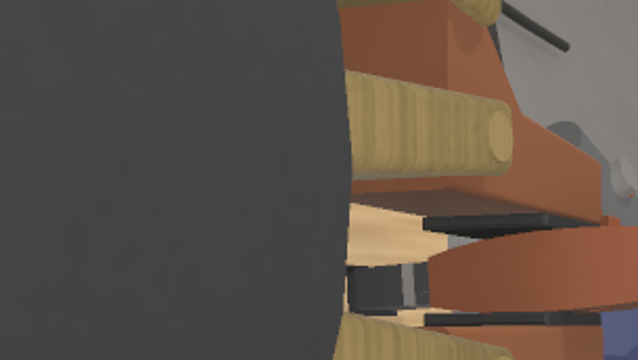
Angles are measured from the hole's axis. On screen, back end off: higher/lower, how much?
Higher, 1.6°
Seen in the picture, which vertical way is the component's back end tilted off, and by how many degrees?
Up, 1.6°
